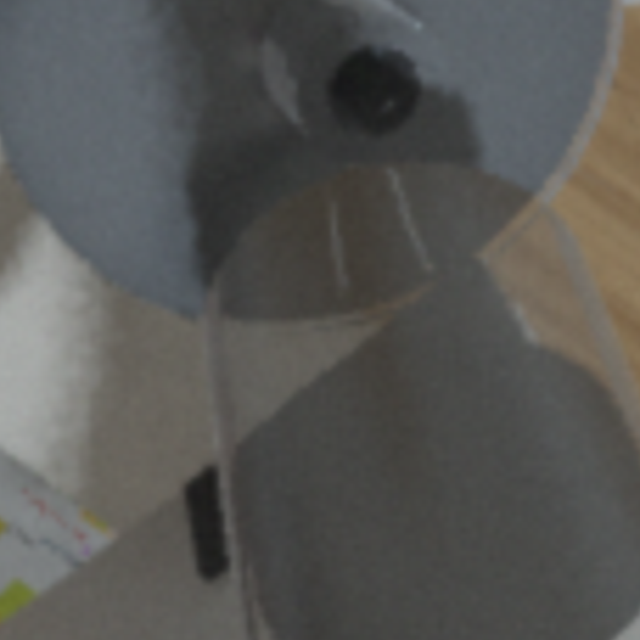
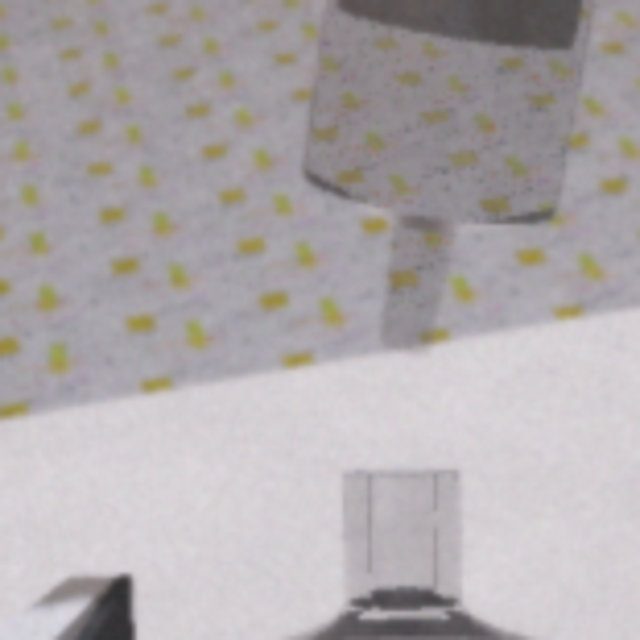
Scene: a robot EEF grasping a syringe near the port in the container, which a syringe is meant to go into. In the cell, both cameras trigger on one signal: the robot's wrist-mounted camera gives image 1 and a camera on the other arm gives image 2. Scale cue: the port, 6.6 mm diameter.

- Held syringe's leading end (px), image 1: (362, 194)
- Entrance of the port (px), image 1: (374, 91)
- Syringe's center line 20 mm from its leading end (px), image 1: (412, 386)
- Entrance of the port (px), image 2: (401, 472)
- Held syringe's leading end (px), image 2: (405, 347)
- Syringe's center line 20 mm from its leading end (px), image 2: (439, 127)
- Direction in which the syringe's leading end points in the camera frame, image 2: [-0.16, 0.92, 0.36]
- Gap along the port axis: 12 mm
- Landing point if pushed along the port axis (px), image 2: (407, 476)
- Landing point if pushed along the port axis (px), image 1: (322, 147)
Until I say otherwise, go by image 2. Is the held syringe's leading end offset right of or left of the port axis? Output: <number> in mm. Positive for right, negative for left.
1
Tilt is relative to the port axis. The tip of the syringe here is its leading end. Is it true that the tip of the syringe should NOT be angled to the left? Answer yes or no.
yes
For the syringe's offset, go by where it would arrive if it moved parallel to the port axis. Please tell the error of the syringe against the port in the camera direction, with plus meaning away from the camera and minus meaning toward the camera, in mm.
-5 mm
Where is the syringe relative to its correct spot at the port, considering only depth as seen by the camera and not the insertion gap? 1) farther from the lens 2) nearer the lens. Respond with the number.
2
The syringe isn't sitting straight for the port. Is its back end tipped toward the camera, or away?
Toward
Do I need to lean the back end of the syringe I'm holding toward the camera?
No.
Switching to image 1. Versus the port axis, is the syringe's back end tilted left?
Yes
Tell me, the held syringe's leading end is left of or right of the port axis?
Left
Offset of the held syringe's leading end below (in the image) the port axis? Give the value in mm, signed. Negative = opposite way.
4
